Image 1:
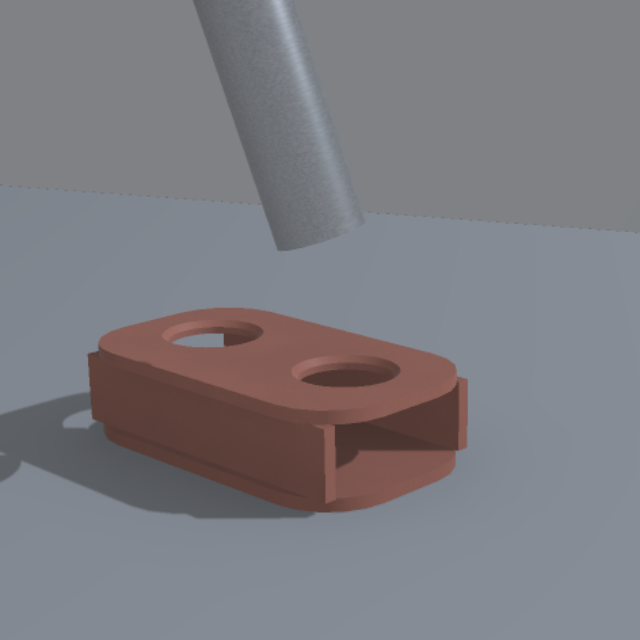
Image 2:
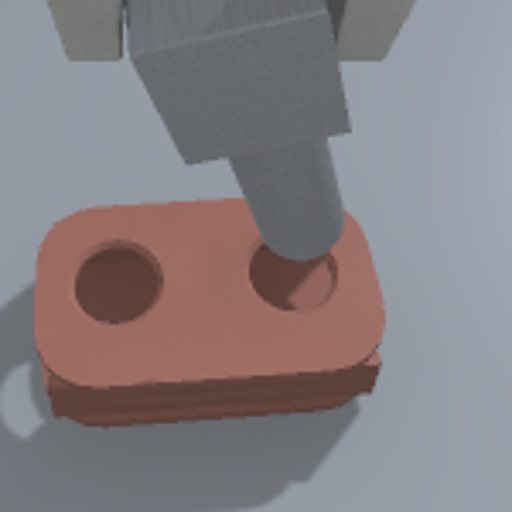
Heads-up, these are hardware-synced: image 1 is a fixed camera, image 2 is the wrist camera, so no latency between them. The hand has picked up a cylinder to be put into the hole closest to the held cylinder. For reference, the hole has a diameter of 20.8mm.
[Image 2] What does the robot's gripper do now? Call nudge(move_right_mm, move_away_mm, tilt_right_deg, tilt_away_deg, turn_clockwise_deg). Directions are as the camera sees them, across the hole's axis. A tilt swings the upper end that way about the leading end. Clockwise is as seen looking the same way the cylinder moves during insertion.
nudge(-0.3, 5.5, 11, 14, 0)
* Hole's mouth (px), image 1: (345, 370)
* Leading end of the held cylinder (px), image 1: (321, 235)
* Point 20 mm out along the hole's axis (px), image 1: (344, 280)
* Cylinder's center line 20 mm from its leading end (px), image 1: (290, 142)
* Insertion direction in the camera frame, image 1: [0.00, 0.95, 0.32]
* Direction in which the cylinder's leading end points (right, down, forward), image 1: [0.30, 0.92, 0.26]
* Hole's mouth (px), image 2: (290, 269)
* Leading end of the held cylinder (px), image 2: (300, 218)
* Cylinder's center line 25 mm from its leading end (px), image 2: (284, 169)
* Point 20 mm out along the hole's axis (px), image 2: (298, 224)
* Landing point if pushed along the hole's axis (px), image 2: (288, 289)
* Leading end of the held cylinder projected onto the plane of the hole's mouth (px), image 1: (324, 374)

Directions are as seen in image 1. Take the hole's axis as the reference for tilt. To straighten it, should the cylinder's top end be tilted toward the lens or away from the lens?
Toward the lens, 4 degrees.

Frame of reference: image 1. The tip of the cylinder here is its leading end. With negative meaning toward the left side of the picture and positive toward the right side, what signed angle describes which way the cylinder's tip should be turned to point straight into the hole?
-17°

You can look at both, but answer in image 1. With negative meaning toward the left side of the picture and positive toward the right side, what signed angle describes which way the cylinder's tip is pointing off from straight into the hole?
+17°
